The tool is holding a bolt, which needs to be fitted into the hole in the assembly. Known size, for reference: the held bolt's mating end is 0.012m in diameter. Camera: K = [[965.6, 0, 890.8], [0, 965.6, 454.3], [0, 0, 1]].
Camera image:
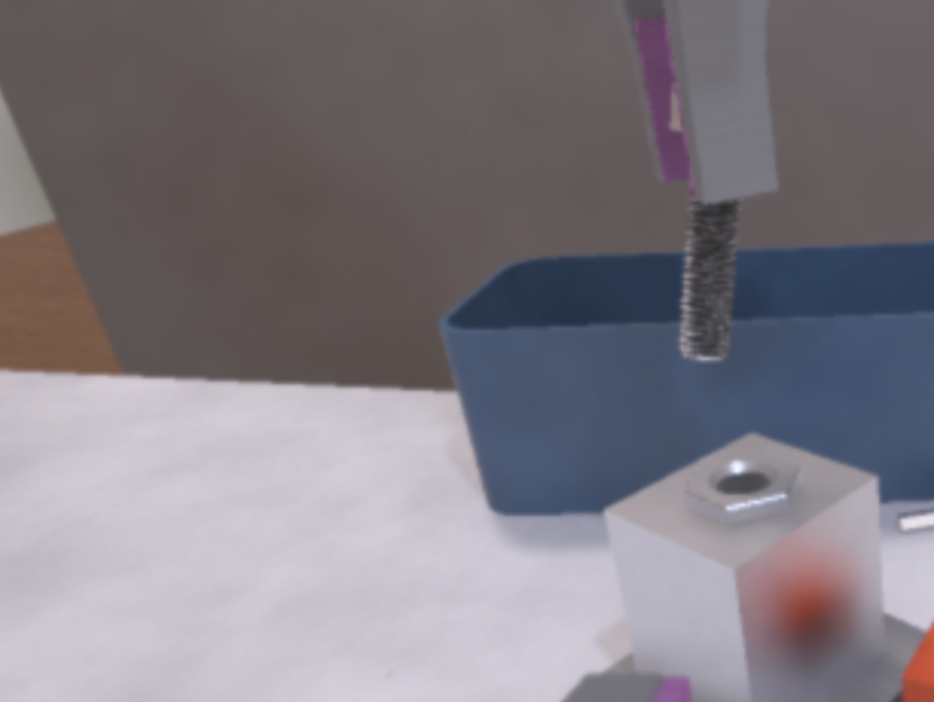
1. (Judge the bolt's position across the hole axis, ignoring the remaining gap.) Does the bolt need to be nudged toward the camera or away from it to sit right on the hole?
Toward it
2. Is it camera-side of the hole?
No.
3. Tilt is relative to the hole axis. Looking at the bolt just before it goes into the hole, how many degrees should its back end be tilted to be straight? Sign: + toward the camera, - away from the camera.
+4°
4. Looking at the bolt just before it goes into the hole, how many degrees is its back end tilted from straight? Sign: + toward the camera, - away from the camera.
-4°
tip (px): (704, 353)
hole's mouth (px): (742, 477)
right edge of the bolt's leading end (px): (728, 355)
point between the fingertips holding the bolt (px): (714, 183)
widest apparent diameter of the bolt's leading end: 48 px
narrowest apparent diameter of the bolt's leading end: 14 px
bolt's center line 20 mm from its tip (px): (709, 271)
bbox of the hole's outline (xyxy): [715, 464, 769, 491]
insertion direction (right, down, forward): [0.03, 0.89, 0.46]
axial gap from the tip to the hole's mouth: 0.0283 m
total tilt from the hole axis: 12 degrees
